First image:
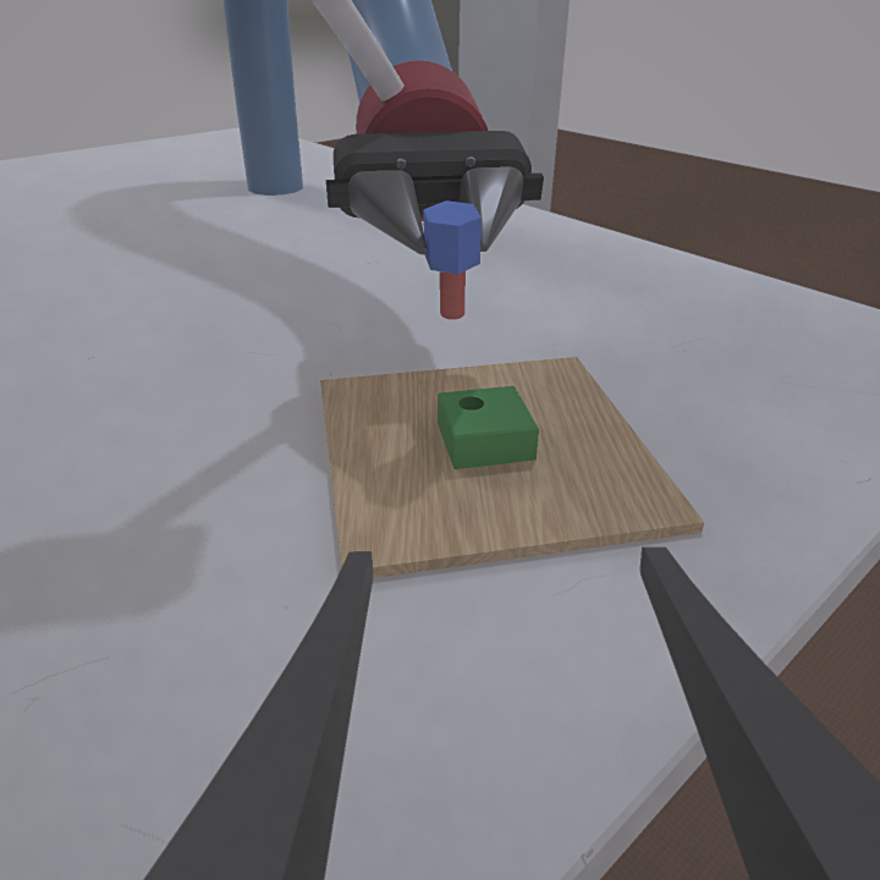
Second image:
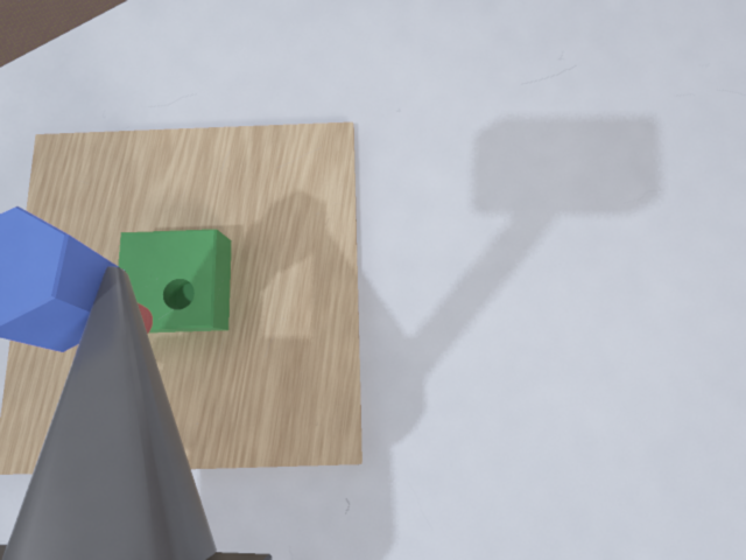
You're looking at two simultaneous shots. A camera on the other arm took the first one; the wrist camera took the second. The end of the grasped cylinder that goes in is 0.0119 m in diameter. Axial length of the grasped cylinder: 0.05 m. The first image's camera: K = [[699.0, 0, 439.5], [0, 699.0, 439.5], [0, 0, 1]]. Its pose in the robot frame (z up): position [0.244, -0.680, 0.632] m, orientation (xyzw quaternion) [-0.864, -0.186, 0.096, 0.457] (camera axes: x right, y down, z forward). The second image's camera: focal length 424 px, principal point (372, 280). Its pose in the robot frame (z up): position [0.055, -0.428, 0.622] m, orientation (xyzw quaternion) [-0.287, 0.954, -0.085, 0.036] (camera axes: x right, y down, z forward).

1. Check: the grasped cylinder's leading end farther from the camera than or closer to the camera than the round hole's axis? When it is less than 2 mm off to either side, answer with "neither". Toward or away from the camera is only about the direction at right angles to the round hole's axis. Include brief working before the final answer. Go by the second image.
The second image: tip at (132, 323), round hole at (178, 294)
The first image: tip at (452, 312), round hole at (471, 403)
Let g be the gap along the axis, d the offset away from the second image's camera, and s the offset downward in the second image
s ≈ 13.3 mm
In the second image it looks 8.9 mm out along the axis: 0.45 g + 0.89 d - 0.07 s = 8.9
In the first image it looks 42.7 mm out along the axis: 0.85 g + 0.52 s = 42.7
Solving: g = 42.1 mm, d = -10.2 mm
Final answer: Closer
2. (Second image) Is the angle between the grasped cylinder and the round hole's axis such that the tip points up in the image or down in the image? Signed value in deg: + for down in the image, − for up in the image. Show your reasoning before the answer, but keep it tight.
Tip at (132, 323)
30 mm back along its center line: (67, 295)
If it were straight, that would be at (58, 313)
The difference has a component of 19.4 px up in the image
At about 4.42 px/mm, that's 19.4 / 4.42 = 4.4 mm
Its tail end leans asin(4.4 / 30) = 8° that way, so its tip points down in the image
Final answer: 8
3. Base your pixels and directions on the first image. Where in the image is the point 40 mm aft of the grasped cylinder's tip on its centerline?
(452, 234)
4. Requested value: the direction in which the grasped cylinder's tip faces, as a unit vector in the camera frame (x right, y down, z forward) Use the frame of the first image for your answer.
[0.02, 0.74, 0.68]
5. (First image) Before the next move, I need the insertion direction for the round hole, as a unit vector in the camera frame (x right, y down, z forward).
[0.00, 0.83, 0.56]
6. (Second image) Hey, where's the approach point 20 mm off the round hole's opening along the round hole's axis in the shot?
(152, 285)
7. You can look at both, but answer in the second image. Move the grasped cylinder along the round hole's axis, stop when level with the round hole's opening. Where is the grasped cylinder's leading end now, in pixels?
(193, 332)
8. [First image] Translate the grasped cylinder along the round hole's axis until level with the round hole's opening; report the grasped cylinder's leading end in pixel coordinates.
(451, 389)
